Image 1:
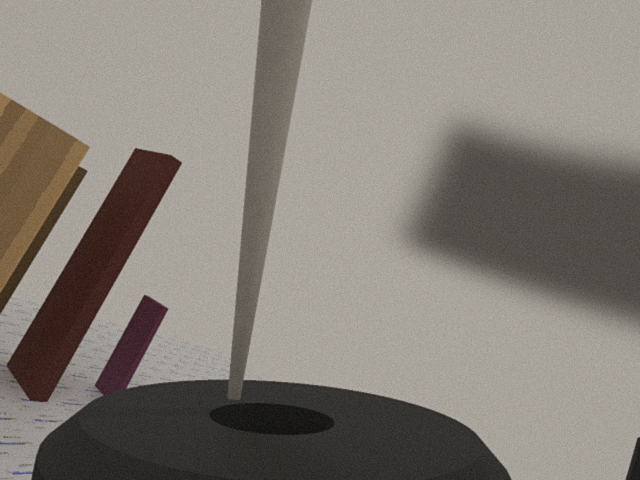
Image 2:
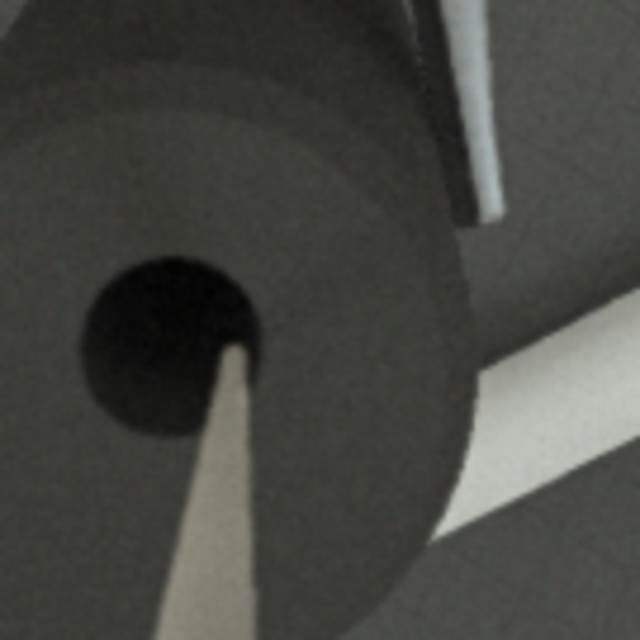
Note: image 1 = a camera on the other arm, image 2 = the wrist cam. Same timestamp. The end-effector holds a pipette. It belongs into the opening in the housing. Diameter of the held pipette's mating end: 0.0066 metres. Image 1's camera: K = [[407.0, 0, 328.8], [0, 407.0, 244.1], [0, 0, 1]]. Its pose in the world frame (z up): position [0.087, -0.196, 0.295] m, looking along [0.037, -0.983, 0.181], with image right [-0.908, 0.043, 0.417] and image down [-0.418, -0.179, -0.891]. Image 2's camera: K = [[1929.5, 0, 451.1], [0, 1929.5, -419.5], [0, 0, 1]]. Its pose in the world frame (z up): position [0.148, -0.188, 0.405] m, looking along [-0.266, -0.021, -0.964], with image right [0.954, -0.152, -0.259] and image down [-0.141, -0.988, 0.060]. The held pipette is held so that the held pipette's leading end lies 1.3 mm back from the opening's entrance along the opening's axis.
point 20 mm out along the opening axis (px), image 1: (294, 226)
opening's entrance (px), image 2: (171, 347)
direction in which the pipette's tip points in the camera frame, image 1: [-0.10, 0.98, -0.19]
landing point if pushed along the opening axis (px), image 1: (232, 411)
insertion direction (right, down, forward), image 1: [-0.09, 0.98, -0.18]
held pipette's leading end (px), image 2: (234, 355)
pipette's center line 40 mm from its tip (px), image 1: (279, 56)
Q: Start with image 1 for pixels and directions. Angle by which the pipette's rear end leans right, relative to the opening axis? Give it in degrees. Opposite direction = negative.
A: 0
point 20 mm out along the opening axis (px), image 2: (145, 485)
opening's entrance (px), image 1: (272, 416)
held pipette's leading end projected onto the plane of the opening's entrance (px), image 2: (235, 348)
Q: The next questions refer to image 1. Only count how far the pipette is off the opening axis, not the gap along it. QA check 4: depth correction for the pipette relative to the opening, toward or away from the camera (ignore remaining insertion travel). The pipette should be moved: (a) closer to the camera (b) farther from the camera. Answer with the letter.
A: a
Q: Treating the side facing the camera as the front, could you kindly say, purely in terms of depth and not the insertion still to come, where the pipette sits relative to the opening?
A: Behind it
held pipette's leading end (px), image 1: (233, 398)
